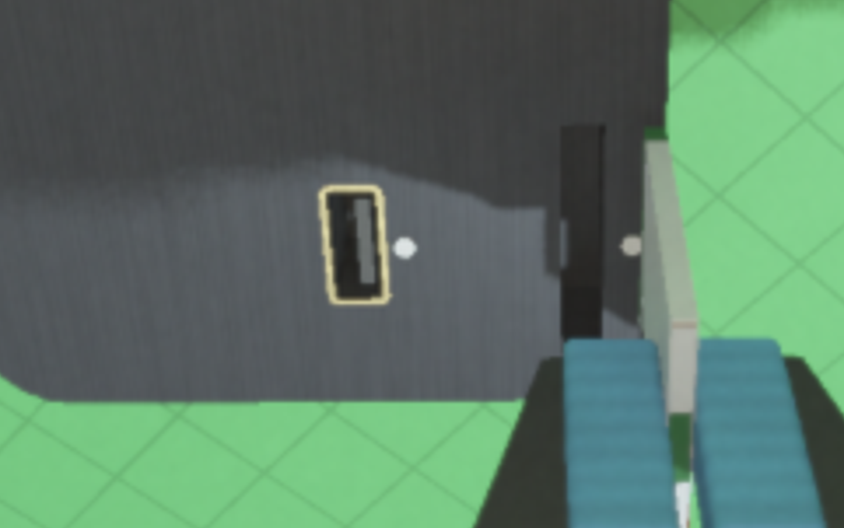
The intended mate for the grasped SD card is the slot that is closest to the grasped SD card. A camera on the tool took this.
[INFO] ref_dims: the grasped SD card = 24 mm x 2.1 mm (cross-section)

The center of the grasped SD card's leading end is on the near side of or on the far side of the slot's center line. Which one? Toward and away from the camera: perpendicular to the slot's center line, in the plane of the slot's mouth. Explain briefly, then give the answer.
Leading end at (651, 237), slot at (582, 244)
Gap along the axis ≈ 2.0 mm
Pushed straight in, it lands at (650, 227)
Its miss has a component of 11.0 px to the near side
Scale that way ≈ 8.81 px/mm
Offset = 11.0 / 8.81 = 1.2 mm
Answer: near side

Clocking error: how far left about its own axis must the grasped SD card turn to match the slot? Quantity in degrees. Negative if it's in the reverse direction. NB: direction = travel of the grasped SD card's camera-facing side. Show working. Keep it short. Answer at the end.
Across its leading end, its midline runs from (640, 238) to (662, 237)
Matched to the slot, that would run from (640, 238) to (662, 237)
So it's rolled about 0°
Answer: 0

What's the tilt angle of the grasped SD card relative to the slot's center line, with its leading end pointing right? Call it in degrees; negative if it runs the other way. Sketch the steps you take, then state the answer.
Leading end at (651, 237)
30 mm back along its center line: (677, 434)
If it were straight, that would be at (677, 434)
The difference has a component of 0.5 px left
At about 12.89 px/mm, that's 0.5 / 12.89 = 0.0 mm
Its tail end leans asin(0.0 / 30) = 0° that way
Answer: 0
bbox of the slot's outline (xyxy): [560, 124, 605, 354]
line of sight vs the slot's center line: 31°
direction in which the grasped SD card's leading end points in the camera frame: [0.01, -0.47, 0.88]
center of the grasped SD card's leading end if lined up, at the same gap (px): (582, 255)
